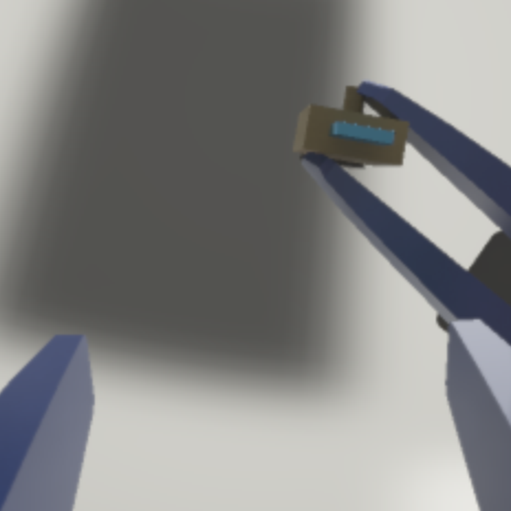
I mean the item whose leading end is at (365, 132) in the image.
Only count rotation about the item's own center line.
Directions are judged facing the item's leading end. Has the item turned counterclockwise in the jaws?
yes

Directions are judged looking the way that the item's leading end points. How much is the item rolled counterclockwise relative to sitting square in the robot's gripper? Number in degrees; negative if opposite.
-28.1

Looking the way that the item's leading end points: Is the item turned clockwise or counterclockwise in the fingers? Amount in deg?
clockwise, 28.1°

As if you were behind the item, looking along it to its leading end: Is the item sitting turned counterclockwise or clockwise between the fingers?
clockwise
